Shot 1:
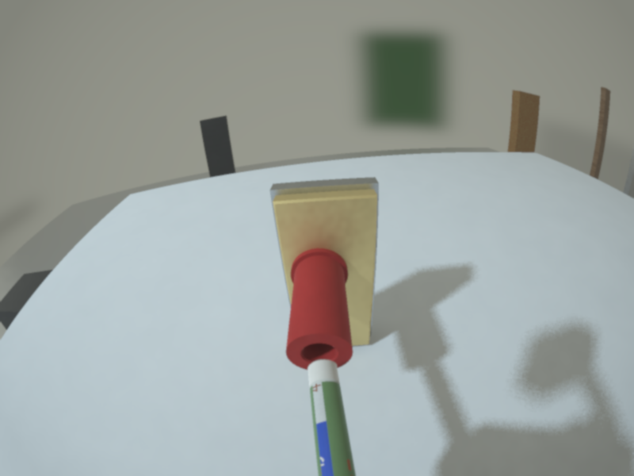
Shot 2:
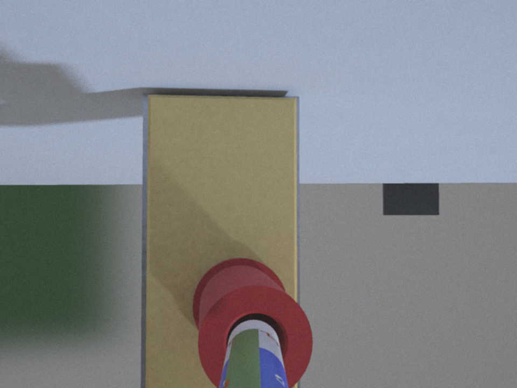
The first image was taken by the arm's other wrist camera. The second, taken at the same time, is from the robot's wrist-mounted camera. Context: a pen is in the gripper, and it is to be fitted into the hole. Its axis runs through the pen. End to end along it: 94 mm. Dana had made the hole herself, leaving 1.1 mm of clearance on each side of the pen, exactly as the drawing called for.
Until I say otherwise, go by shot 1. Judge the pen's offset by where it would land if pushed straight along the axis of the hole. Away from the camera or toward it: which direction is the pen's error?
Away from the camera.
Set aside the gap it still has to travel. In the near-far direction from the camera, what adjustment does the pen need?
Move it nearer the camera.
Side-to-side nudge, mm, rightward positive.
-0.9 mm
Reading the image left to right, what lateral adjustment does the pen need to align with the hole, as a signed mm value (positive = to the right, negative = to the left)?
-0.9 mm
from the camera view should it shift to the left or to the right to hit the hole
to the left
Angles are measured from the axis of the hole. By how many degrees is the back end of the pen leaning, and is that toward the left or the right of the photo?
5°, toward the right.
